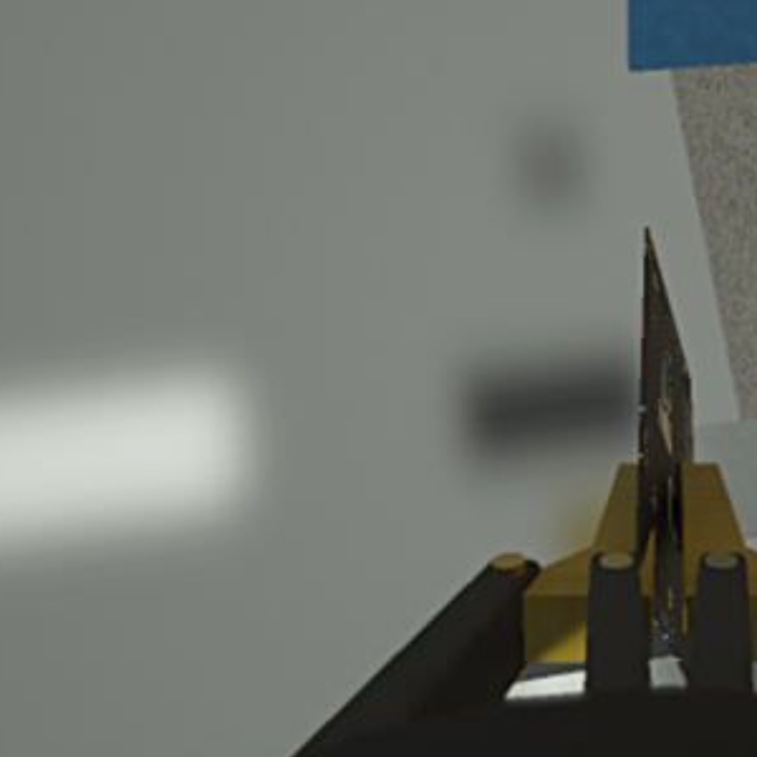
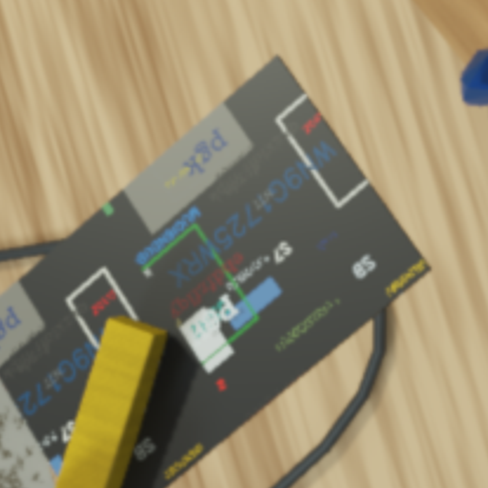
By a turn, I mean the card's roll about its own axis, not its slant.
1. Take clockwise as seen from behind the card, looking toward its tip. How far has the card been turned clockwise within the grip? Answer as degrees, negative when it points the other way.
-12
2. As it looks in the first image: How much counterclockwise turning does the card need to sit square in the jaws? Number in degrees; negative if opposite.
-12
